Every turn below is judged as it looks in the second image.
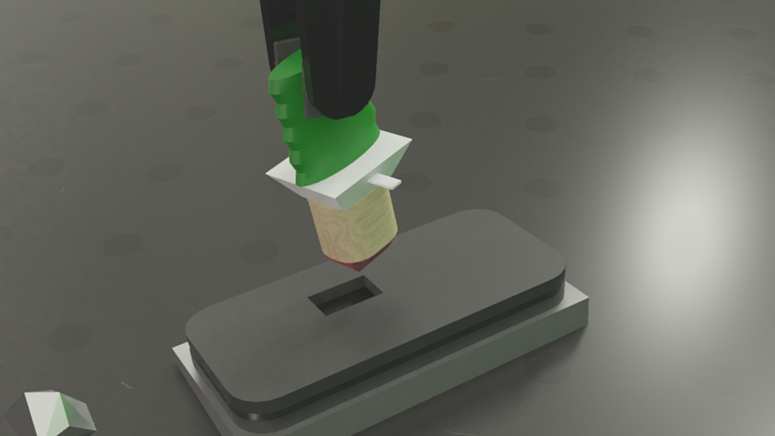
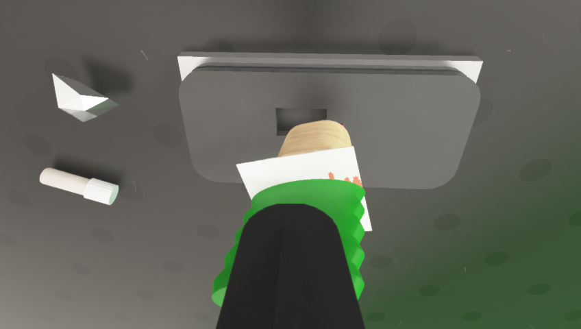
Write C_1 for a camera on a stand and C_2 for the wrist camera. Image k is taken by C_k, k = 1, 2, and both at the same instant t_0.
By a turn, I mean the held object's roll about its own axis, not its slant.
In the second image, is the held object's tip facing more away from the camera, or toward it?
away
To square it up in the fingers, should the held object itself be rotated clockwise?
yes
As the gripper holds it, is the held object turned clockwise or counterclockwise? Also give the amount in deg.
17.0° counterclockwise
